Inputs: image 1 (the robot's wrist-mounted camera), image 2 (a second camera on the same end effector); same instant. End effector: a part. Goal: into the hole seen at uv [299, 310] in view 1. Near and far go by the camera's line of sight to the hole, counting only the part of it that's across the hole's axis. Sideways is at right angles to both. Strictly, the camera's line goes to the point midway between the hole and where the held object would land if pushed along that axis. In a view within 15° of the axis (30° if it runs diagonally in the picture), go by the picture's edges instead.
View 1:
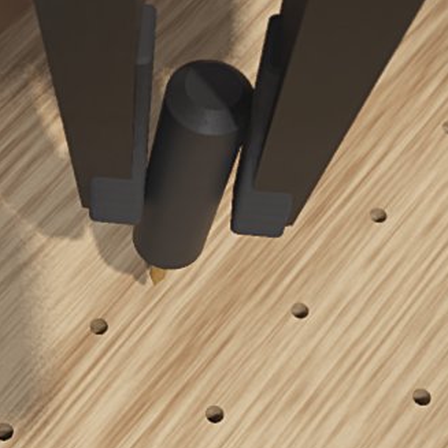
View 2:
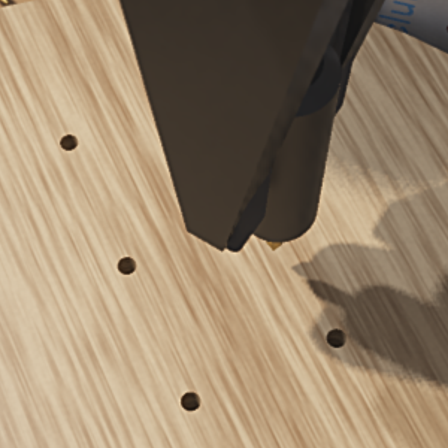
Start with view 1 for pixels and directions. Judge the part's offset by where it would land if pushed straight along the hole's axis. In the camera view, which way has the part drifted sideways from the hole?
To the left
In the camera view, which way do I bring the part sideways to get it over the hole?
To the right
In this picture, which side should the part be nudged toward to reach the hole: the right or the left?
It should be nudged toward the right.
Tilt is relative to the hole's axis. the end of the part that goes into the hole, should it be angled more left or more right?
right
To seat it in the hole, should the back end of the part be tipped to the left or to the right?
left
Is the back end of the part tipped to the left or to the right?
right
